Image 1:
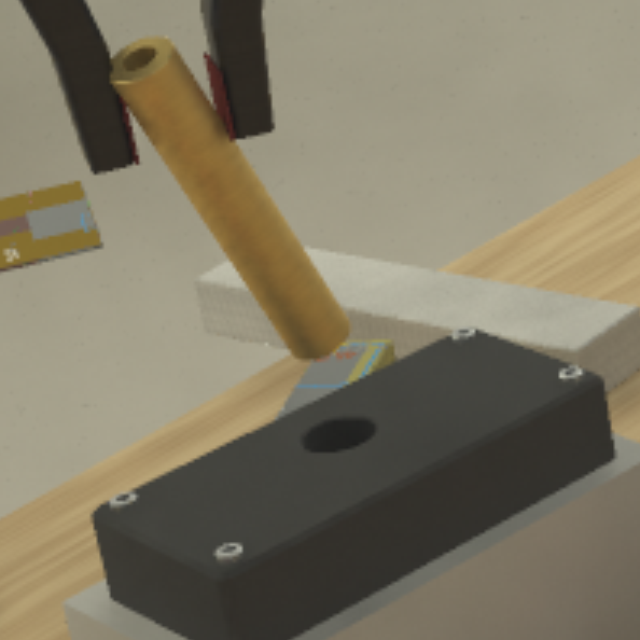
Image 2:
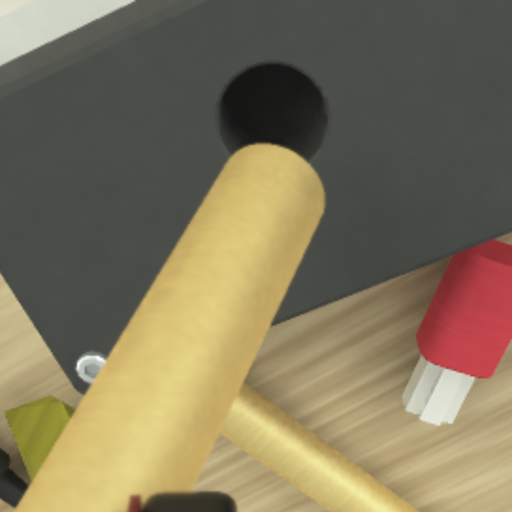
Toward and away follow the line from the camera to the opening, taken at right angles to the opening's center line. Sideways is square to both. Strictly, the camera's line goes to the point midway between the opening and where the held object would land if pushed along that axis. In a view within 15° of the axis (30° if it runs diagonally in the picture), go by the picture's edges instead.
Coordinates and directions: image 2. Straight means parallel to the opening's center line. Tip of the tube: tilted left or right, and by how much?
Right by 17°
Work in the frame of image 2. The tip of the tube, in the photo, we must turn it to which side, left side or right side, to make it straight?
left
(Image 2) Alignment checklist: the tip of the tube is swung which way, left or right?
right
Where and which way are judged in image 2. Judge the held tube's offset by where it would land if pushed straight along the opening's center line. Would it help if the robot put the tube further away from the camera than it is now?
No
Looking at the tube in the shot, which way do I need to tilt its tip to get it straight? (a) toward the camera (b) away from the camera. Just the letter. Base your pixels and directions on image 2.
b
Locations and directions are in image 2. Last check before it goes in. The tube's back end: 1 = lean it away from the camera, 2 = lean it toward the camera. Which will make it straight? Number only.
2
